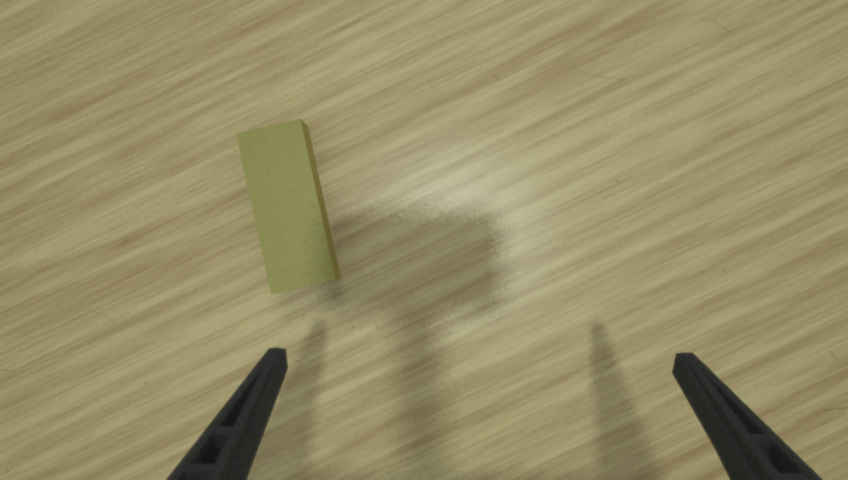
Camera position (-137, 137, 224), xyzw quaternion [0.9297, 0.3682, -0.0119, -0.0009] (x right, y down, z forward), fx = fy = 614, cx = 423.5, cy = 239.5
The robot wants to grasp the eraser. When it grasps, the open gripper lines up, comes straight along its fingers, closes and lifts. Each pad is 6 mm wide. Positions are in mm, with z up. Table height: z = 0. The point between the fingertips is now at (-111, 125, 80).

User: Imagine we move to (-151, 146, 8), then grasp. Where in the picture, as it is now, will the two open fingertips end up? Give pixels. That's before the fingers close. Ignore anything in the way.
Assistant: (297, 201) and (552, 202)

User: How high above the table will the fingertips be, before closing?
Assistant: 8 mm

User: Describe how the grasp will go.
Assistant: A finger hits the eraser on the way in.
